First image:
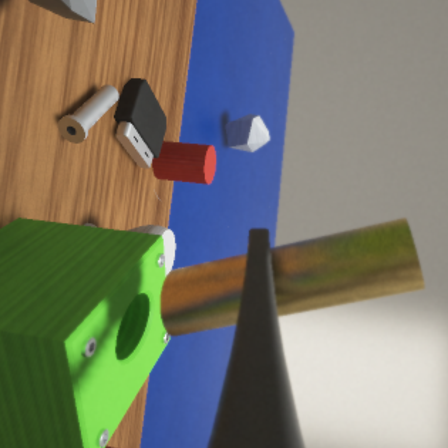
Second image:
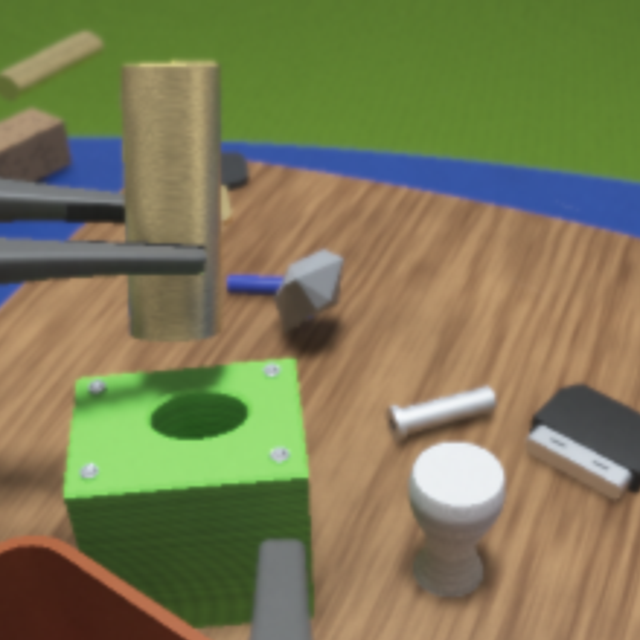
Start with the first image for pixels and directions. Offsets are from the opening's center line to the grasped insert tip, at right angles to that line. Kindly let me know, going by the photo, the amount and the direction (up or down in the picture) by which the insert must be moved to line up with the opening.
Down, 8 mm
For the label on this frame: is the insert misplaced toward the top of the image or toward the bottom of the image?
Top
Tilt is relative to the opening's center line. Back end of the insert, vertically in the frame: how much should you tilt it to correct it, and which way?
18°, down
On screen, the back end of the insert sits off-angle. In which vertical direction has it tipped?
Up
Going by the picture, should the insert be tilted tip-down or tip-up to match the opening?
tip-up
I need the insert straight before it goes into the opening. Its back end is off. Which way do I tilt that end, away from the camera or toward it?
Away from the camera.
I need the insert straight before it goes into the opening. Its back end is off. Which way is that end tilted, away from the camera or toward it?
Toward the camera.
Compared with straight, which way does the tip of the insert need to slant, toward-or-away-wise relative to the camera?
Toward the camera
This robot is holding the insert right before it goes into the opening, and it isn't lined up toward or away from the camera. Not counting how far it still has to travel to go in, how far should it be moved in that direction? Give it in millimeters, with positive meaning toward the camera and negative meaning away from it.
-10 mm
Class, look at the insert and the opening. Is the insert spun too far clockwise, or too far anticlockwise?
anticlockwise
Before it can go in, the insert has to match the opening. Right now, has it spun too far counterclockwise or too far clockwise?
counterclockwise
